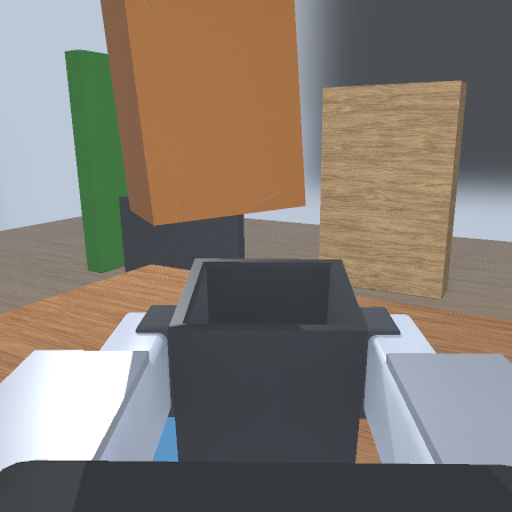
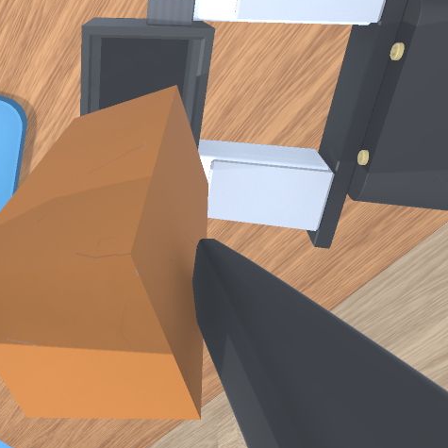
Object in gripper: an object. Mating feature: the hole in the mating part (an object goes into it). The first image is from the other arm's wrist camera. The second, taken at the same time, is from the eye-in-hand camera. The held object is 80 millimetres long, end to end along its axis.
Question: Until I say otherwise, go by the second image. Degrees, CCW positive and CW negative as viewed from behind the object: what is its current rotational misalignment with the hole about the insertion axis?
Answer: 23°
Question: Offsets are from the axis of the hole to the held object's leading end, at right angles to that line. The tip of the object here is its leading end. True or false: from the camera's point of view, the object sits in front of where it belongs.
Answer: False
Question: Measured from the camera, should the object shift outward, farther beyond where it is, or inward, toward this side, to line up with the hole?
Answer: Inward
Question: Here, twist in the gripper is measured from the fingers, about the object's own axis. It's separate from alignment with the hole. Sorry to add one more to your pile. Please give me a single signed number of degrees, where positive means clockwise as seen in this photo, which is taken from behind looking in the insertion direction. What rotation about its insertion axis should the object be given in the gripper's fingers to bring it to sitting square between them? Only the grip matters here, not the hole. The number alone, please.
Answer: 24
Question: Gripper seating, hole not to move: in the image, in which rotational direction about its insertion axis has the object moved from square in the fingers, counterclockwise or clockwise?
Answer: Counterclockwise
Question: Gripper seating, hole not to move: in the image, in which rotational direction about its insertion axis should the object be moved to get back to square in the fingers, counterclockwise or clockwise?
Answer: Clockwise
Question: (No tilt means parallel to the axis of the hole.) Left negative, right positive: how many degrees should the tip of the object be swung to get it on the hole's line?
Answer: -8°
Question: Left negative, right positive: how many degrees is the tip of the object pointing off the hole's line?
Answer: 8°
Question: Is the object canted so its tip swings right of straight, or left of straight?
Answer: Right
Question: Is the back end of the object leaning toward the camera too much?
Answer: No
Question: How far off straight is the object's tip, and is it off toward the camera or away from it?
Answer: 4°, toward the camera
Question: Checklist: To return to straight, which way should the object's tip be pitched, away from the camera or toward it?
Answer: The tip should be pitched 4° away from the camera.
